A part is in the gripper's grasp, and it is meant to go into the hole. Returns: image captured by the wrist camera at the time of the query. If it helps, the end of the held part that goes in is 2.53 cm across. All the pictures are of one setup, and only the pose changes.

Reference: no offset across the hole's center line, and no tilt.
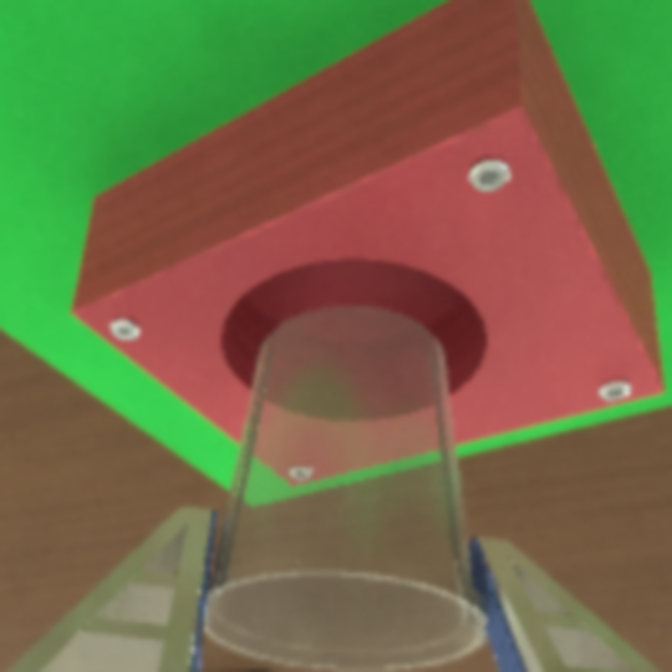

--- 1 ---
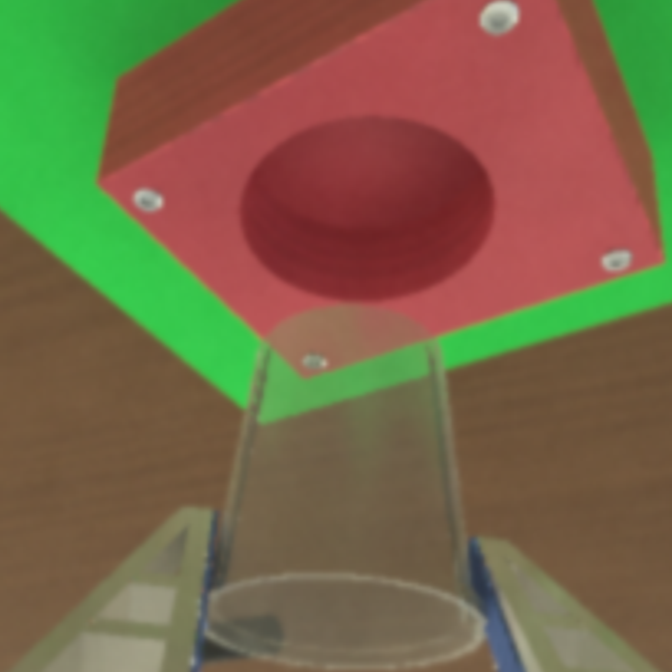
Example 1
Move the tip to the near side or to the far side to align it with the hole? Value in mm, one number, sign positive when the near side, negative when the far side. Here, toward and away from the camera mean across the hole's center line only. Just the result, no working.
2
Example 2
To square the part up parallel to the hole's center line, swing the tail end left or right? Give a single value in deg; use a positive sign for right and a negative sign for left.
-0.4
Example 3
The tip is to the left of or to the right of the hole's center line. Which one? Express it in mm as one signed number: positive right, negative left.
-1
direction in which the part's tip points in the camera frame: [0.09, -0.92, 0.39]
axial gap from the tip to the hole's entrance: 23 mm

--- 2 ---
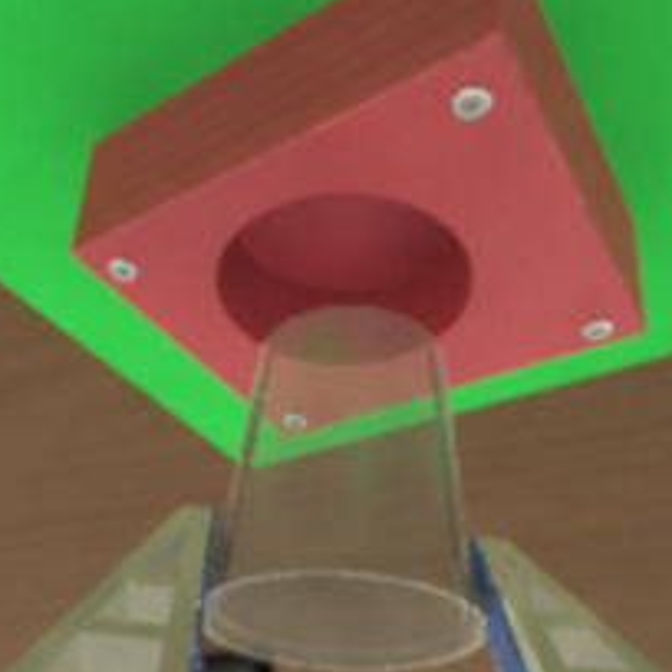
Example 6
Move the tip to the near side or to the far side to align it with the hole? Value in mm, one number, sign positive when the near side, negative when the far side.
0
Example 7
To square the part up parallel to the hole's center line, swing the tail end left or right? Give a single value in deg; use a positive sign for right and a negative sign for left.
0.0
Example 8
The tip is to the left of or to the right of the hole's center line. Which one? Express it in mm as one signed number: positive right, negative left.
2
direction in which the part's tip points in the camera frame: [0.09, -0.91, 0.40]
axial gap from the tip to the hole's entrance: 13 mm
